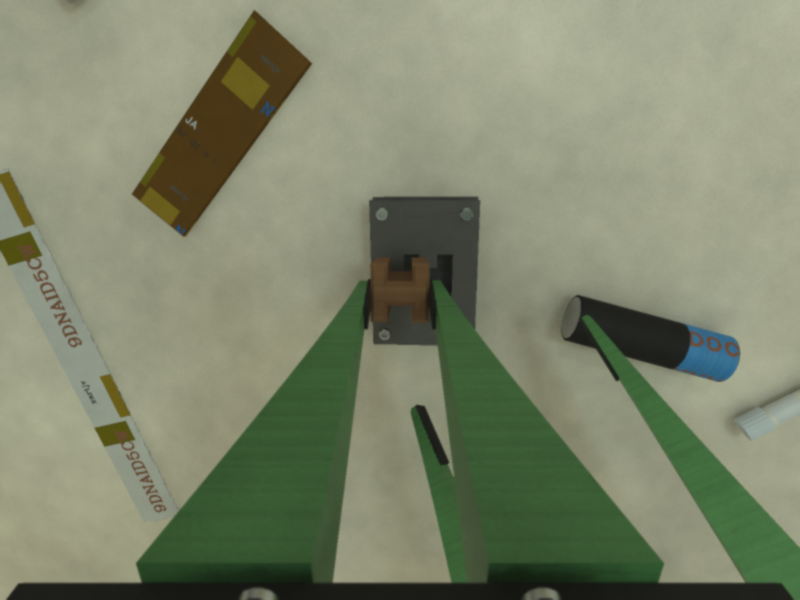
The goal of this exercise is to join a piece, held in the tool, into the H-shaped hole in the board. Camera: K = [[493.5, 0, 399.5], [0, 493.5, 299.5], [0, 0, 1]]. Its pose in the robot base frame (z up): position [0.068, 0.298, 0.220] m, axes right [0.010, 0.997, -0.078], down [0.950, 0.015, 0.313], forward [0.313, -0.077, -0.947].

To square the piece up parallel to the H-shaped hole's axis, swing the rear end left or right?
Left
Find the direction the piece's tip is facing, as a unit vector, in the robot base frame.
[0.17, -0.06, -0.98]
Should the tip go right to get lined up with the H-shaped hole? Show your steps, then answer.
Tip at (401, 281), H-shaped hole at (427, 278)
Gap along the axis ≈ 5.3 mm
Pushed straight in, it lands at (402, 277)
Its miss has a component of 25.1 px left
Scale that way ≈ 2.31 px/mm
Offset = 25.1 / 2.31 = 10.9 mm
Final answer: Yes
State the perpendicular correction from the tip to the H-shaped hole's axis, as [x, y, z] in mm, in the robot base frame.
[0.0, 11.0, 0.0]
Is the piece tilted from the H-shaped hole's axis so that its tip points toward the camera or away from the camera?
Away
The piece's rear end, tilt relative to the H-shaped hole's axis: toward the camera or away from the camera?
Toward
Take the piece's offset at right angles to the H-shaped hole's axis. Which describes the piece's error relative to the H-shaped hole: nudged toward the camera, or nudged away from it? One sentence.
It's nudged away from the camera.
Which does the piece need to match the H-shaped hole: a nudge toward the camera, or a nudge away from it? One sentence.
It needs a nudge toward the camera.
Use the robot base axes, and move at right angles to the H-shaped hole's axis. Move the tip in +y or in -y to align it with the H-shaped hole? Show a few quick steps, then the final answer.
Move right ≈ 10.8 mm, along [0.17, 0.98, 0.00]
Move away from the camera ≈ -1.9 mm, along [0.98, -0.17, 0.00]
y: 10.8 × 0.98 + -1.9 × -0.17 = 10.9 mm
Final answer: +y
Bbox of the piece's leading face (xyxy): [380, 260, 422, 302]
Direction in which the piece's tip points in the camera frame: [0.02, -0.15, 0.99]
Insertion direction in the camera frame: [0.08, -0.31, 0.95]
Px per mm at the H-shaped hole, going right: 2.3
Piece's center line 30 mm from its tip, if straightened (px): (395, 304)
